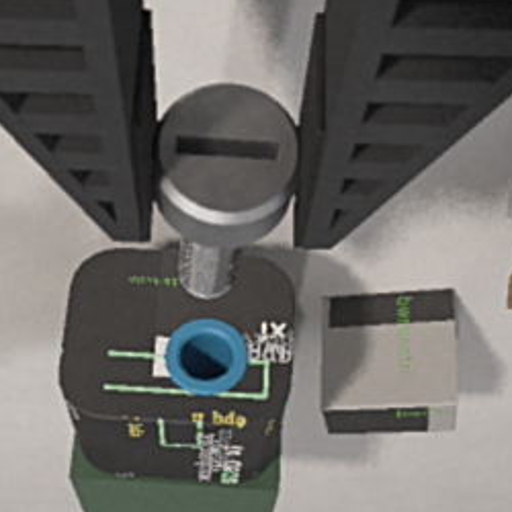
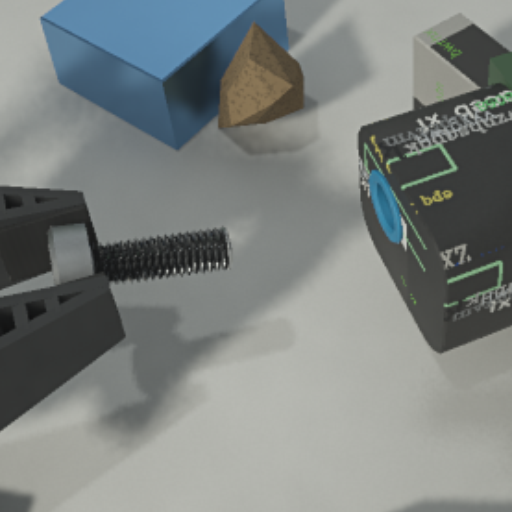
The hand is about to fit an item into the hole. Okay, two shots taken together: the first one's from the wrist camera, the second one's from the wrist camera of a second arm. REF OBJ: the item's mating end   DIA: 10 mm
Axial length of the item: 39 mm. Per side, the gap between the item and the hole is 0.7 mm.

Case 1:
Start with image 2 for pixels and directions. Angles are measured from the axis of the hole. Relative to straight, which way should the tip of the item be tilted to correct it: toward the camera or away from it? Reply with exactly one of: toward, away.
toward

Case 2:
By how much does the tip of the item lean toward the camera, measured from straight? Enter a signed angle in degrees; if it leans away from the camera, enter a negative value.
-6°

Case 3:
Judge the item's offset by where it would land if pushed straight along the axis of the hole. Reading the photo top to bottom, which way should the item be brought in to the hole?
Toward the bottom

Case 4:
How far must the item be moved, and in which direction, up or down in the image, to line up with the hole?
2 mm down

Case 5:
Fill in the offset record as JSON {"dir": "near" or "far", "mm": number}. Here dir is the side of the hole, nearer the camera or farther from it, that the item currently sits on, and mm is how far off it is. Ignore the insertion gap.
{"dir": "near", "mm": 3}

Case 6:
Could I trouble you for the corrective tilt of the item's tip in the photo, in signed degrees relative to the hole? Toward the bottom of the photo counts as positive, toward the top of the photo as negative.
-9°
